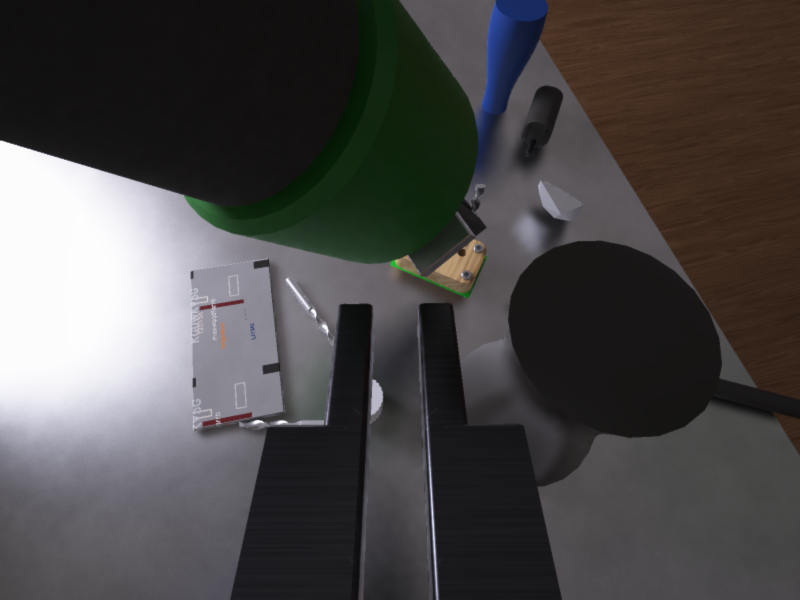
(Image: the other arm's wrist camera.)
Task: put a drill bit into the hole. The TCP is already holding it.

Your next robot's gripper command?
It's lined up and straight, so push it straight in.

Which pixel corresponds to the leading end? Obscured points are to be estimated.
[464, 243]

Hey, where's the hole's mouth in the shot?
[461, 252]

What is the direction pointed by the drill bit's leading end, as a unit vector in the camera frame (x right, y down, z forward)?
[0.01, 0.35, 0.94]

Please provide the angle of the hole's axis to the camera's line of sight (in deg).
27.3°

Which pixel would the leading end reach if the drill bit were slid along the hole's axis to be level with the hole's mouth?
[461, 252]
